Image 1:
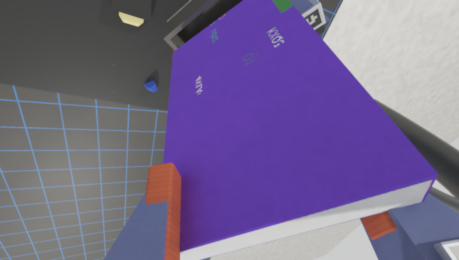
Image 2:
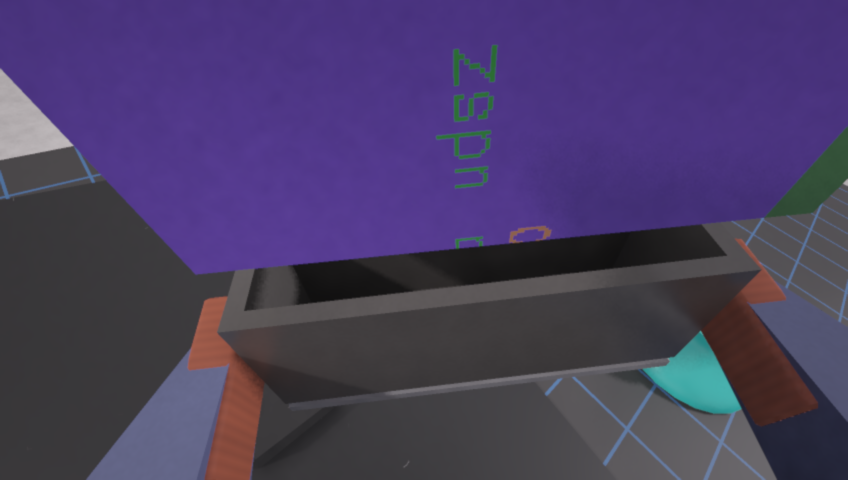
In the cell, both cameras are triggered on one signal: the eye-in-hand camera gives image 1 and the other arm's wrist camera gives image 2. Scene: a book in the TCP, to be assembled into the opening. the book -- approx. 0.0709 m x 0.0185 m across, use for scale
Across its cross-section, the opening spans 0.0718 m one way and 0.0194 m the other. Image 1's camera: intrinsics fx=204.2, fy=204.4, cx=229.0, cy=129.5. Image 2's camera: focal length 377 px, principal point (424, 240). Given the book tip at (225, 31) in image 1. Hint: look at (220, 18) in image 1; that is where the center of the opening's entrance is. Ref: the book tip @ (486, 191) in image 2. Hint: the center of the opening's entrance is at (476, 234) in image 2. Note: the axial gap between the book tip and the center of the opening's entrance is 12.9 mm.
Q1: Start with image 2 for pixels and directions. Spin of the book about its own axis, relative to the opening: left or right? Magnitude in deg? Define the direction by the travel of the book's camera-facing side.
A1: Left, 1.8 degrees

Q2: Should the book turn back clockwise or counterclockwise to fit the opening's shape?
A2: counterclockwise

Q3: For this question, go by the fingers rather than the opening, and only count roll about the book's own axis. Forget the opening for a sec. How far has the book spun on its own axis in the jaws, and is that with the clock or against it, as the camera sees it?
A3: 28.5 degrees against the clock

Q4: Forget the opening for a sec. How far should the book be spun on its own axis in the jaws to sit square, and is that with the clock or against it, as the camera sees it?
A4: 28.5 degrees with the clock

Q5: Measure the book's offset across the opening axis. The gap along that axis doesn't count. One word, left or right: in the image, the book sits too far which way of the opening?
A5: right

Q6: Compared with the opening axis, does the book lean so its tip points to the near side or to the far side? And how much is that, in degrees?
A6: Far side, 2.4 degrees

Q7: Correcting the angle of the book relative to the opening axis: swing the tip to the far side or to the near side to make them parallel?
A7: Near side

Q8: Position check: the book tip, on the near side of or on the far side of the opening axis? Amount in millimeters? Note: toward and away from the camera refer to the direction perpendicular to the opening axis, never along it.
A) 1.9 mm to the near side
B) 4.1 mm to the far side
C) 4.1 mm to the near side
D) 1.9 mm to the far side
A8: C

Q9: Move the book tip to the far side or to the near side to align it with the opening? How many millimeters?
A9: Far side, 4.1 mm

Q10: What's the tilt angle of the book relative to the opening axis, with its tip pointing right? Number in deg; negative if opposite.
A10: 0.5
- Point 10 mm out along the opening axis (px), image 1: (221, 24)
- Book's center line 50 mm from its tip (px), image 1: (237, 80)
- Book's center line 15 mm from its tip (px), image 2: (495, 82)
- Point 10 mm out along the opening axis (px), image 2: (479, 188)
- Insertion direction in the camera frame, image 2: [0.06, 0.67, 0.74]
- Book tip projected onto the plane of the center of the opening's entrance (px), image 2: (481, 254)
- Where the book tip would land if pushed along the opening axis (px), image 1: (223, 23)

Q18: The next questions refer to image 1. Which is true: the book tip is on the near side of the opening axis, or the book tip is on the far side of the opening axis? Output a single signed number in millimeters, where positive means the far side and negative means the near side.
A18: 3.9

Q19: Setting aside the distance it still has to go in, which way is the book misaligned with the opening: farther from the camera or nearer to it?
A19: Farther
